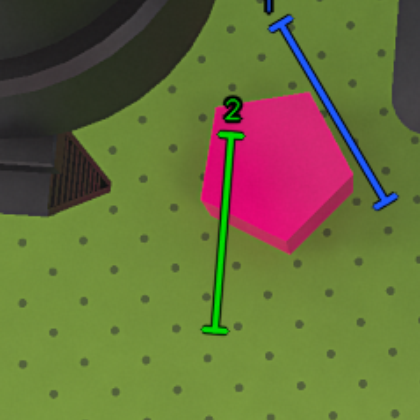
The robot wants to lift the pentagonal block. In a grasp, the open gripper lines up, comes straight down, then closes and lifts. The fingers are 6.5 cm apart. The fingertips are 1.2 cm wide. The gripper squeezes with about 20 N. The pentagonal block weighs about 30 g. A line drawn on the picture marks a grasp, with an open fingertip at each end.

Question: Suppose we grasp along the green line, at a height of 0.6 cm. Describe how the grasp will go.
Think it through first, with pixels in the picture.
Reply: Open fingertips: [214, 330] and [231, 135]
Way in: a finger hits the pentagonal block at [244, 112].
Answer: A finger hits the pentagonal block on the way in.
